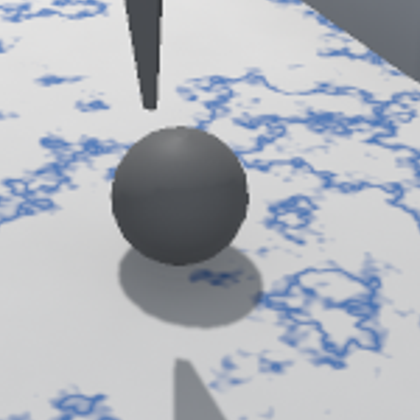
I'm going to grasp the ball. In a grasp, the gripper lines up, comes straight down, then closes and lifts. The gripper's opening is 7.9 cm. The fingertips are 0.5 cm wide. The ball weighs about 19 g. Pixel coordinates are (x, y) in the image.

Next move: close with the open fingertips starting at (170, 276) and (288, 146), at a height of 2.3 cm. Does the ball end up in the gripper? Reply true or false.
false
